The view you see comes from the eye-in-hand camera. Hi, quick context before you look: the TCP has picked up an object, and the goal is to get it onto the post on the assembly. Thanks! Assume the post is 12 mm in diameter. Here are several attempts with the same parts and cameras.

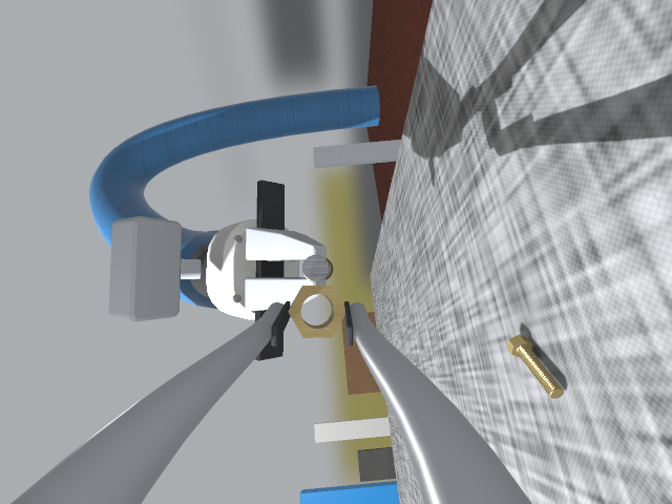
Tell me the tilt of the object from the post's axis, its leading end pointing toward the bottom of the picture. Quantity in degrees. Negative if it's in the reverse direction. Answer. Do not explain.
2
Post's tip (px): x=315, y=268
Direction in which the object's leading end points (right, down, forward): [-0.14, 0.10, 0.98]
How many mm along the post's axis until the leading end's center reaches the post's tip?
Hard to tell from nearly end-on: probably 0 to 12 mm. A look from the side would help.

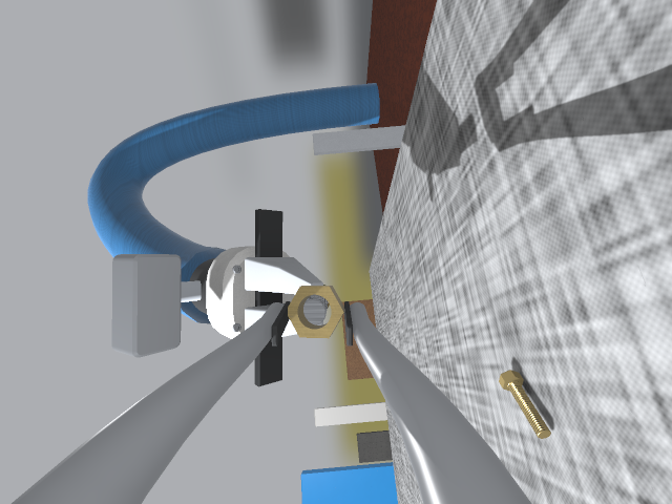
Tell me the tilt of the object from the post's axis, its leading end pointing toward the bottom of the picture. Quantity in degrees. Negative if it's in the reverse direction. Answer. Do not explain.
4
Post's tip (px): x=312, y=312
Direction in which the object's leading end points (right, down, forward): [0.11, 0.08, 0.99]
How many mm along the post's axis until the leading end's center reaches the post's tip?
Hard to tell from nearly end-on: probably 1 to 16 mm. A look from the side would help.

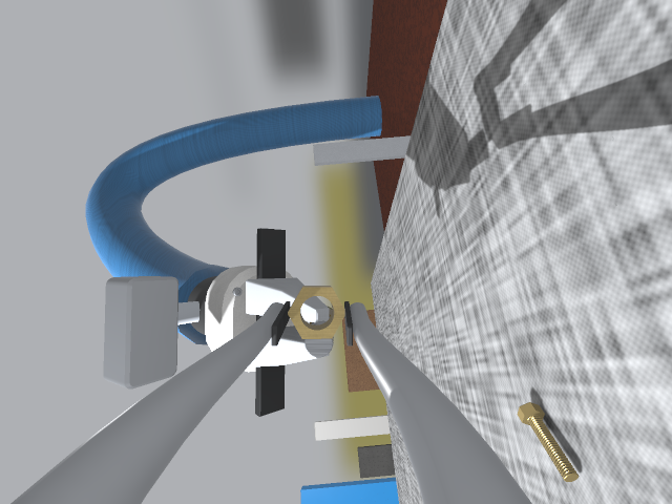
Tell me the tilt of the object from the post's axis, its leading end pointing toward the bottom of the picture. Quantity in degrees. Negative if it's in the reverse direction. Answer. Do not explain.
0
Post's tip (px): x=318, y=343
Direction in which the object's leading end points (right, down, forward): [-0.09, 0.04, 1.00]
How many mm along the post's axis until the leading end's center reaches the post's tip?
Hard to tell from nearly end-on: probably 0 to 6 mm. A look from the side would help.

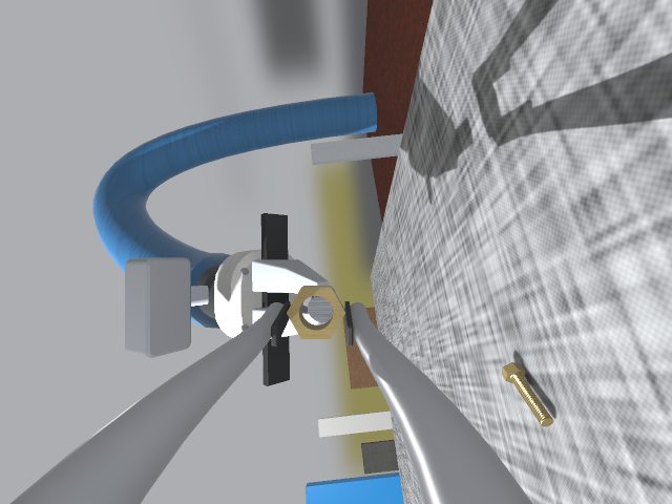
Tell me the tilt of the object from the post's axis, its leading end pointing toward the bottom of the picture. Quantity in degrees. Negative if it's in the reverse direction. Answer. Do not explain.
0
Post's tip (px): x=320, y=309
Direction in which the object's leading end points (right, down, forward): [0.00, 0.04, 1.00]
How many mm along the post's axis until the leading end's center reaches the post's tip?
Hard to tell from nearly end-on: probably 6 to 22 mm. A look from the side would help.

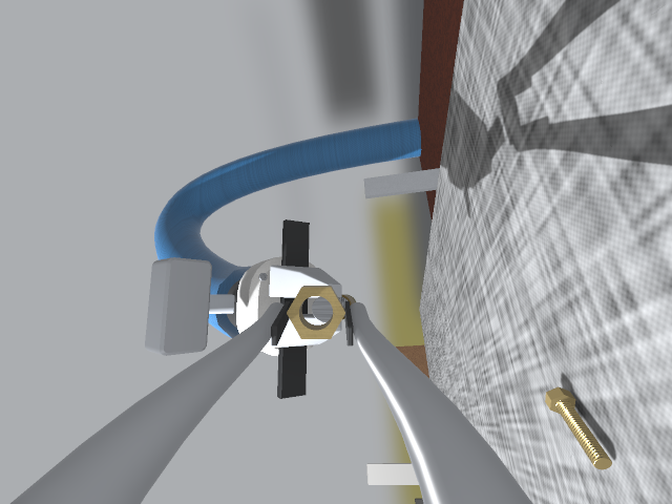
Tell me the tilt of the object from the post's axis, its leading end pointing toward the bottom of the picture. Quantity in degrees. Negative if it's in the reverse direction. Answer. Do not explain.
-6
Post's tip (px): x=324, y=308
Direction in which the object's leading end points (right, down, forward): [0.00, 0.04, 1.00]
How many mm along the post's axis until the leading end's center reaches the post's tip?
Hard to tell from nearly end-on: probably 0 to 13 mm. A look from the side would help.

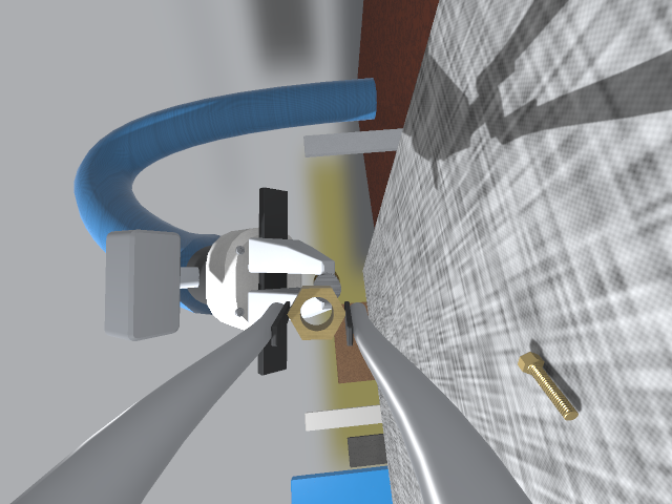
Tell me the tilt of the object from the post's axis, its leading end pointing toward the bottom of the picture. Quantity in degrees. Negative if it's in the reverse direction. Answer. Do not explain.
-1
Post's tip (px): x=327, y=288
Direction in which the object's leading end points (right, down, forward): [-0.09, 0.00, 1.00]
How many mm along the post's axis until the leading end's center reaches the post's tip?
Hard to tell from nearly end-on: probably 0 to 6 mm. A look from the side would help.

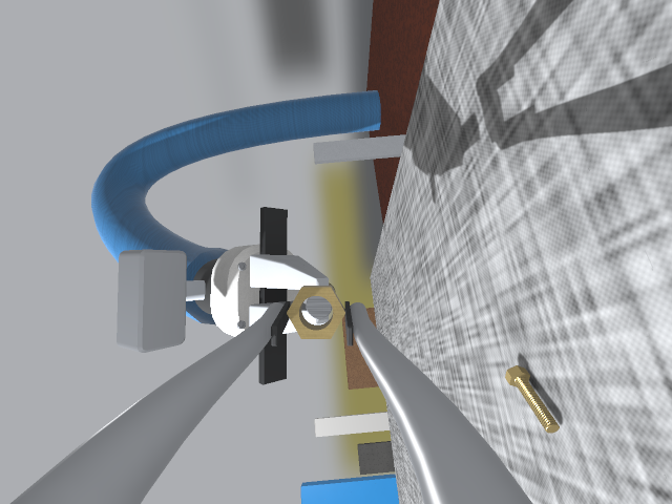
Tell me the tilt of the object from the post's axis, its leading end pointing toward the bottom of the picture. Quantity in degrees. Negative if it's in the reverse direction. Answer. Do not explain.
0
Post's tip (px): x=319, y=305
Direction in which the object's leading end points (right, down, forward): [0.00, 0.04, 1.00]
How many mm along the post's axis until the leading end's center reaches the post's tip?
Hard to tell from nearly end-on: probably 1 to 16 mm. A look from the side would help.

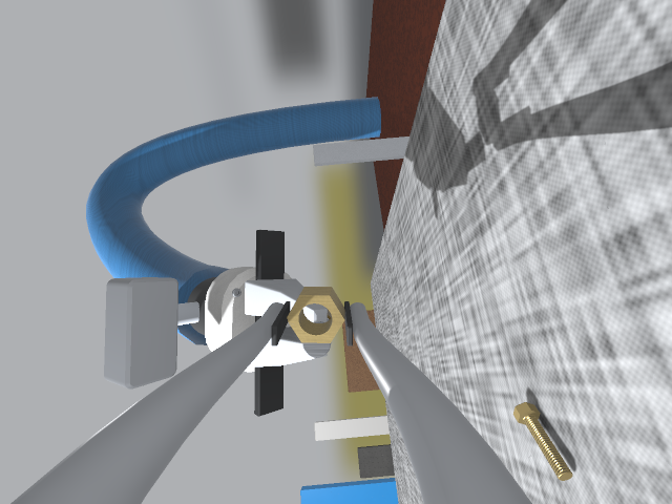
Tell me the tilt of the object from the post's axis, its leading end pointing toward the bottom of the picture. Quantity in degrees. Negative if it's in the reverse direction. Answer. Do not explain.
-15
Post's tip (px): x=316, y=343
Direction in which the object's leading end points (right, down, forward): [0.07, -0.22, 0.97]
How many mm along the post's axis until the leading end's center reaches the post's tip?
Hard to tell from nearly end-on: probably 0 to 8 mm. A look from the side would help.
